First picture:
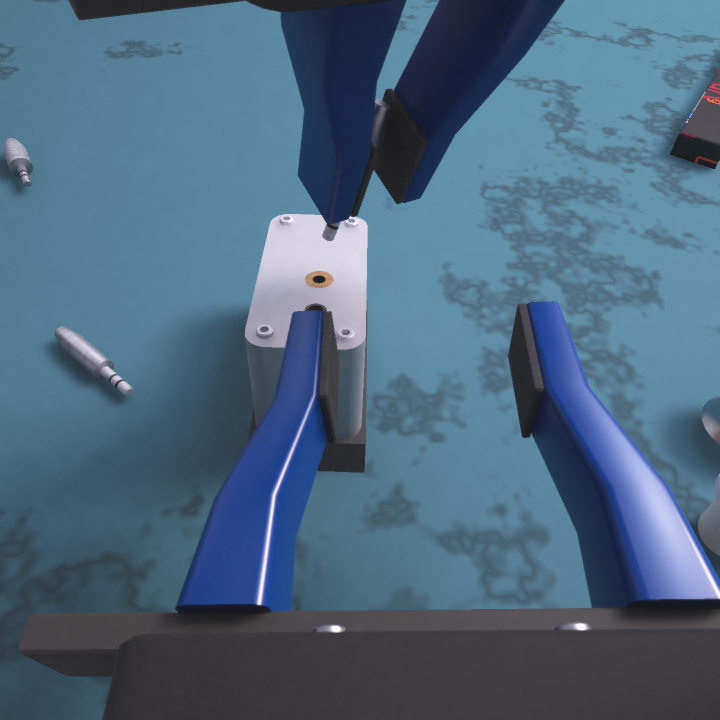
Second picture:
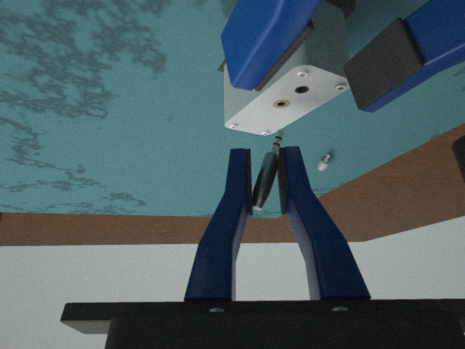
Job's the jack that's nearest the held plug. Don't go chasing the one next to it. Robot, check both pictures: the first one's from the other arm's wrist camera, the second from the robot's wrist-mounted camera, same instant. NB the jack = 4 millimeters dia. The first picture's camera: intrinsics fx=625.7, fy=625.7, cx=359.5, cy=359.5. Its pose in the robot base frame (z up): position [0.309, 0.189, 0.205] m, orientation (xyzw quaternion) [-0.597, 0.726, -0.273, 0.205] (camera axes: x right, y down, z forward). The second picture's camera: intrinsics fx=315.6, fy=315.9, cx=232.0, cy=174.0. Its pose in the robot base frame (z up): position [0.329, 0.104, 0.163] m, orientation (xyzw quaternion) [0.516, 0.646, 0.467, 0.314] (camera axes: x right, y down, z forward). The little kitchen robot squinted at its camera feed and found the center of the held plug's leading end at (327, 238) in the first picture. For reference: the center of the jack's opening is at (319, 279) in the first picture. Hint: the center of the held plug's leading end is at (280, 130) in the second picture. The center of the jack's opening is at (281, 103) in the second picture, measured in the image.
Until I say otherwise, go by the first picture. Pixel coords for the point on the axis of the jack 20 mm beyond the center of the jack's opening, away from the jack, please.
(318, 220)
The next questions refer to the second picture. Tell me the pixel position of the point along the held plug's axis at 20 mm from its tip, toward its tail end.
(269, 168)
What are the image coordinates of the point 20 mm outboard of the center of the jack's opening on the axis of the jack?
(283, 142)
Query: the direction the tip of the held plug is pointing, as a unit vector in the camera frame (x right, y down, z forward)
[0.32, -0.88, 0.35]
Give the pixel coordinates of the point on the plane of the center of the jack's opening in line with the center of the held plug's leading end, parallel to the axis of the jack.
(279, 101)
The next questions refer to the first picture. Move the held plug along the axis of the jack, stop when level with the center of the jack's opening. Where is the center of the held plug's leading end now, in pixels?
(327, 283)
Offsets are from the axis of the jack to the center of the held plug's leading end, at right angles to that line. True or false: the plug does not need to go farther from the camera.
False
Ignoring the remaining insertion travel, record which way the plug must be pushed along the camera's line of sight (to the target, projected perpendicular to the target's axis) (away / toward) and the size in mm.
Away, 1.8 mm
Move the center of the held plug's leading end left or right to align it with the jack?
Left
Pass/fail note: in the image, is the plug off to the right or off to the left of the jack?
Off to the right
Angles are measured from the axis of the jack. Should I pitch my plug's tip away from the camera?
Yes.
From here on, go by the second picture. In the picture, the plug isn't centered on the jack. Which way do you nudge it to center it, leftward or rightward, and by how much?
Rightward, 1.0 mm
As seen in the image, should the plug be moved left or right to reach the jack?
Right
